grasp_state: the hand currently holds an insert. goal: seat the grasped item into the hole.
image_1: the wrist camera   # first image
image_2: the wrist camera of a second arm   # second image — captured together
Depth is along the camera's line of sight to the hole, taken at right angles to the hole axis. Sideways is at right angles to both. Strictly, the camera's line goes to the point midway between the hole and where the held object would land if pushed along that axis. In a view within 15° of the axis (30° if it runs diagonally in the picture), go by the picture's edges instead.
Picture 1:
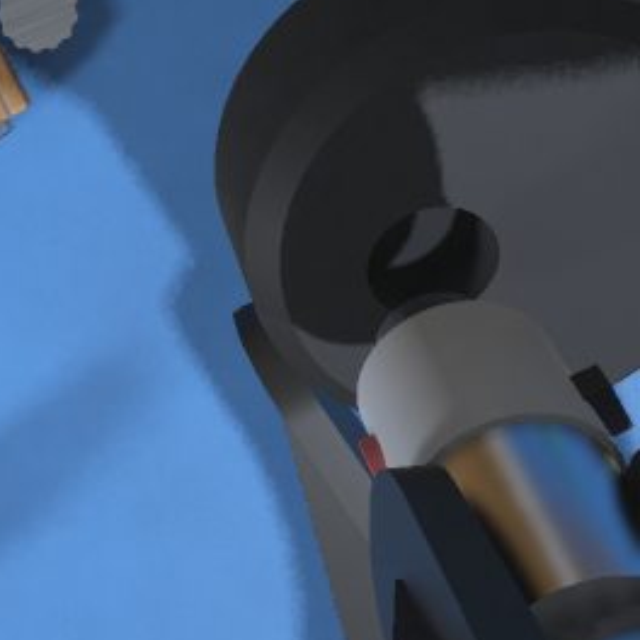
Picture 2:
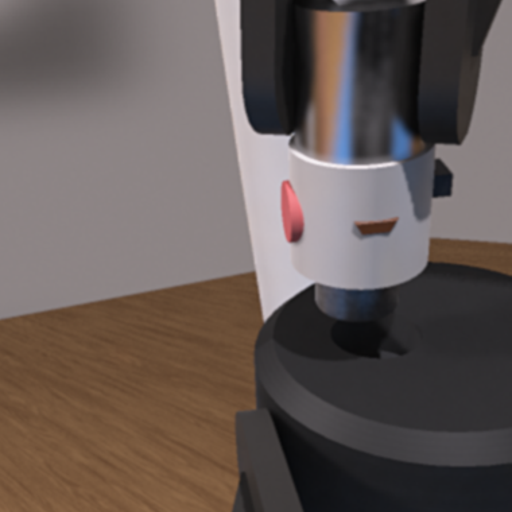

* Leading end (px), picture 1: (432, 339)
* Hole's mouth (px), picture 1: (433, 263)
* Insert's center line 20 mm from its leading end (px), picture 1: (521, 509)
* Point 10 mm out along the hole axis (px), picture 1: (473, 334)
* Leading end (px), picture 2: (356, 301)
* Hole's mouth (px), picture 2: (375, 333)
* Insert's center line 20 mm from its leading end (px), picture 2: (360, 132)
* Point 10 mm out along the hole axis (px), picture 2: (378, 258)
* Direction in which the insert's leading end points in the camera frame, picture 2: [0.13, 0.86, 0.50]
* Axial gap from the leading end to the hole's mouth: 5.9 mm
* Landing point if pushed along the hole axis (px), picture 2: (355, 345)
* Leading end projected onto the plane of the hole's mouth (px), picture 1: (411, 297)
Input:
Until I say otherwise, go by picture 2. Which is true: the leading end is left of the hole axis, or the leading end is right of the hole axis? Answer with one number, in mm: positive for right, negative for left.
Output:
-2.2
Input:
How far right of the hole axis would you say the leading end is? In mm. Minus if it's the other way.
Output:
-2.2
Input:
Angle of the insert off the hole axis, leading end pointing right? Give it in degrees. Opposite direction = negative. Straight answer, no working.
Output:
0
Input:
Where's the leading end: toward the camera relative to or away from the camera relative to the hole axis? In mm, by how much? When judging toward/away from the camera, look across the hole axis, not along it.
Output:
2.6 mm toward
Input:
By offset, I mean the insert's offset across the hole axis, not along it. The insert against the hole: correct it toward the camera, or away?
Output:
away
